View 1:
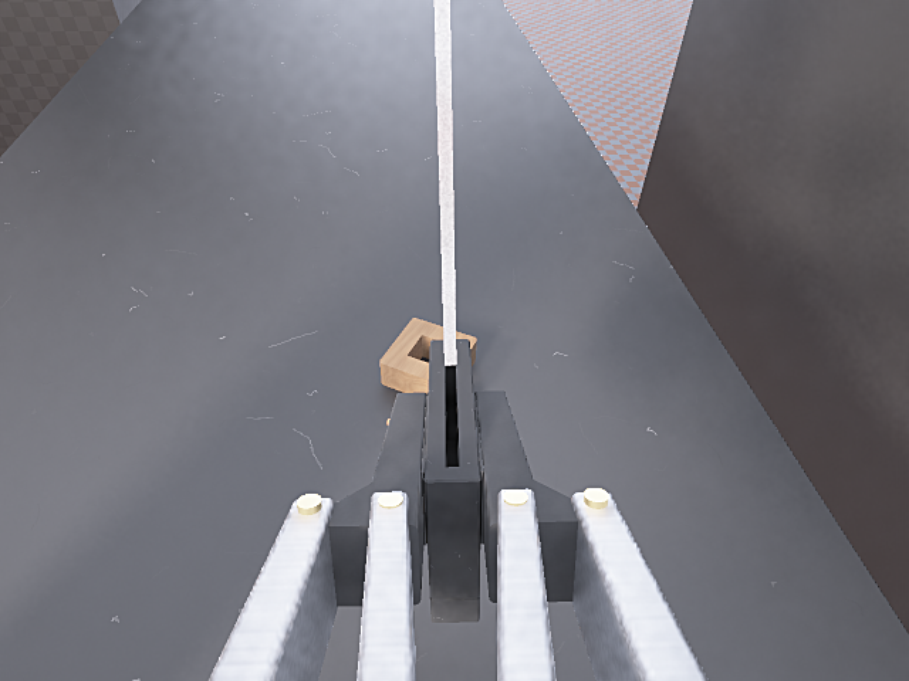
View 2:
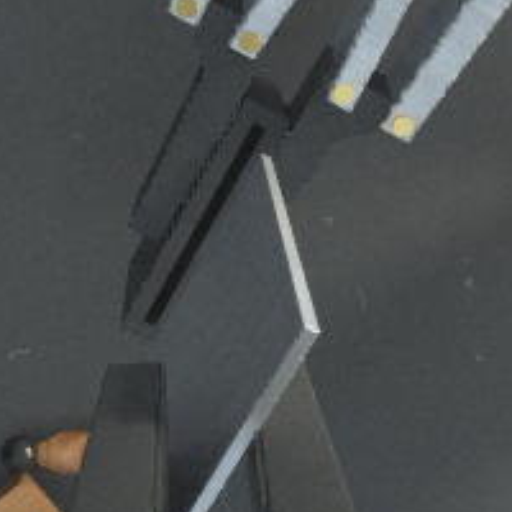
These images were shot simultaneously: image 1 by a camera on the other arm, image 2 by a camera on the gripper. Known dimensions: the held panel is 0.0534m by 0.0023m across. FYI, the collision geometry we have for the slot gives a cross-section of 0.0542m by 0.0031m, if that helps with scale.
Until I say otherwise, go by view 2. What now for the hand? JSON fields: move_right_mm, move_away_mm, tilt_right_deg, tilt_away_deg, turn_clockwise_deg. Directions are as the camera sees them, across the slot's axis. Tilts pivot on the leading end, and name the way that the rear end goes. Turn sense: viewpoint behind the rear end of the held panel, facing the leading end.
{"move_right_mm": 0.0, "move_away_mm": 0.0, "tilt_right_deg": 0, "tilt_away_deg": 0, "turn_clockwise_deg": 0}
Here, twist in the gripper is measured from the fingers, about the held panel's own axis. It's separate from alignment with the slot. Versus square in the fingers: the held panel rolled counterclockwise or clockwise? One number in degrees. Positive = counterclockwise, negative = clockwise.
-30
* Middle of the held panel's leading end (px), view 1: (449, 307)
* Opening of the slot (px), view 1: (451, 396)
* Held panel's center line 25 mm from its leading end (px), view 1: (446, 201)
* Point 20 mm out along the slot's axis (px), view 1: (449, 325)
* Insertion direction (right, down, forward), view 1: [0.01, 0.88, 0.47]
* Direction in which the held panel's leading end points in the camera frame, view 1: [0.02, 0.88, 0.47]
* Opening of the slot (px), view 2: (202, 228)
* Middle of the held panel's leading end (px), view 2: (203, 265)
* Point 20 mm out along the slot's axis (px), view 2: (203, 257)
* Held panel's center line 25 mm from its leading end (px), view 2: (205, 312)
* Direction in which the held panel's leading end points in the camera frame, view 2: [-0.04, -0.36, 0.93]
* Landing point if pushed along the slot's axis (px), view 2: (202, 228)
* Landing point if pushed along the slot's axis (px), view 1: (451, 396)
